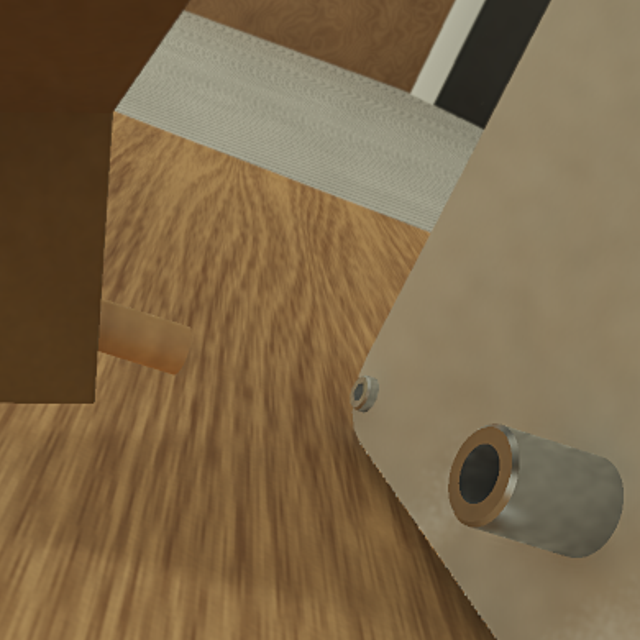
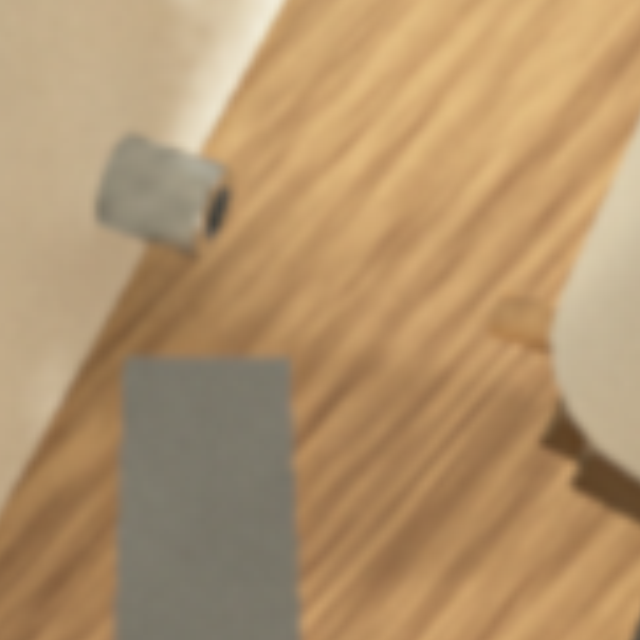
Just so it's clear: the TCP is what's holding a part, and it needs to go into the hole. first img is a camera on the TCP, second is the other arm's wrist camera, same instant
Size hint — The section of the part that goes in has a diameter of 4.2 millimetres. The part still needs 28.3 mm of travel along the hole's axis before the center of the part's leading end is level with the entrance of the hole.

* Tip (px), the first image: (180, 350)
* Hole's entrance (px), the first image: (478, 473)
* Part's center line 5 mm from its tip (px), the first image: (125, 333)
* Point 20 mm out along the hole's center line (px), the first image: (266, 407)
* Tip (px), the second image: (497, 312)
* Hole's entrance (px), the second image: (217, 213)
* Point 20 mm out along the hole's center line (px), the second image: (418, 280)
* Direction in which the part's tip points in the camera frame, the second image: [-0.91, -0.32, 0.28]
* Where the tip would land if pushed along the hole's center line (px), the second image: (207, 216)
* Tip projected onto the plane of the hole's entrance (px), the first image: (480, 445)
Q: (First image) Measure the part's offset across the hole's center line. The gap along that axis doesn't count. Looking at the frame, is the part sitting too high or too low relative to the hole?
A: Too high
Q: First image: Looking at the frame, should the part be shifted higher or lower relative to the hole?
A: Lower
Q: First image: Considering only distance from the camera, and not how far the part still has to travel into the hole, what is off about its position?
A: It is too far from the camera
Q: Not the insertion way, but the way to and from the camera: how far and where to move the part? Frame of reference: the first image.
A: 1 mm closer to the camera
